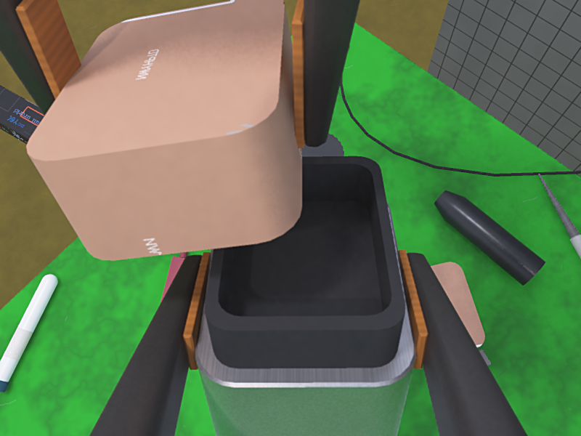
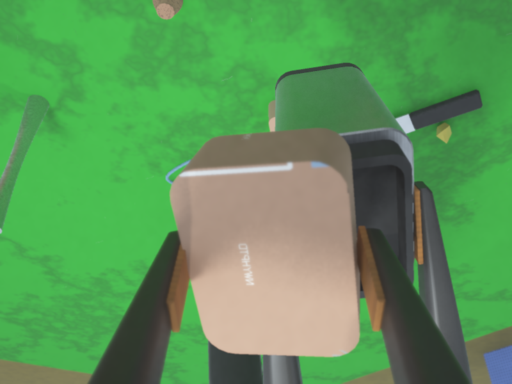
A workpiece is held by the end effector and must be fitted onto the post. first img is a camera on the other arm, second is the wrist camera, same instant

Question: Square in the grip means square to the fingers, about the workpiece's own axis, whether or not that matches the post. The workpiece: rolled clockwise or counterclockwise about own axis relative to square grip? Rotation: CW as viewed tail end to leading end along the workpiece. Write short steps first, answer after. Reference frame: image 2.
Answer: Across its leading end, its midline runs from (212, 226) to (355, 221)
Square in the fingers, that would run from (211, 218) to (355, 229)
So it's rolled about 7° counterclockwise
Answer: Counterclockwise
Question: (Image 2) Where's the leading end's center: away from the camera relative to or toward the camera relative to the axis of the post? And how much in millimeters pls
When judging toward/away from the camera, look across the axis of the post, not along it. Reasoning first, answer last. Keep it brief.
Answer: Image 2: leading end at (281, 223), post at (352, 234)
Image 1: leading end at (206, 160), post at (303, 229)
Let g be the gap along the axis, d the offset away from image 2's camera, and s the offset to the right in image 2
s ≈ -21.7 mm
In image 2 it looks -8.3 mm out along the axis: 0.54 g + 0.84 d + 0.11 s = -8.3
In image 1 it looks 16.0 mm out along the axis: 0.72 g - 0.7 d + 0.02 s = 16.0
Solving: g = 9.8 mm, d = -13.4 mm
Answer: Toward, 13.4 mm
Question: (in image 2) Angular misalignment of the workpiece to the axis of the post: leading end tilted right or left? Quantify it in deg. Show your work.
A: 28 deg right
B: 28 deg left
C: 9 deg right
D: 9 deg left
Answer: Leading end at (281, 223)
20 mm back along its center line: (270, 261)
If it were straight, that would be at (281, 261)
The difference has a component of 11.4 px left
At about 3.73 px/mm, that's 11.4 / 3.73 = 3.1 mm
Its tail end leans asin(3.1 / 20) = 9° that way, so its leading end points right
Answer: C
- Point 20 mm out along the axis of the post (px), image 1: (302, 156)
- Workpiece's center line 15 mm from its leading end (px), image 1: (186, 102)
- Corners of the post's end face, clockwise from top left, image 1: (227, 157), (378, 155), (410, 329), (200, 330)
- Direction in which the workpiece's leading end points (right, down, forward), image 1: [0.18, 0.73, 0.66]
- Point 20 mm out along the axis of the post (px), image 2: (362, 270)
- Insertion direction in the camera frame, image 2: [0.04, -0.45, 0.89]
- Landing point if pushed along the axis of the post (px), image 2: (281, 208)
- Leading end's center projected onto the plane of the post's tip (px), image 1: (211, 192)
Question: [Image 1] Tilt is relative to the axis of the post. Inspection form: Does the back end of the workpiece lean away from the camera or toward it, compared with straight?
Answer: The back end leans 2° away from the camera.
